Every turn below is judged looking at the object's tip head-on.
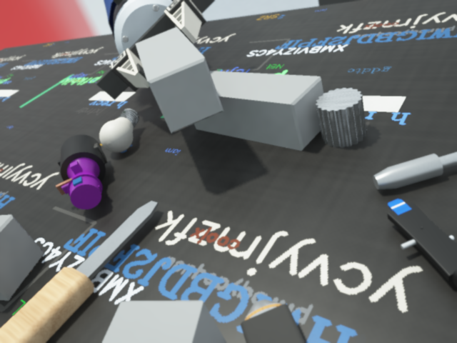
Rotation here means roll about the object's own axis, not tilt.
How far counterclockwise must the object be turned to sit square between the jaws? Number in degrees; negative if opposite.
22
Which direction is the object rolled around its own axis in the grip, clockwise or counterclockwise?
clockwise
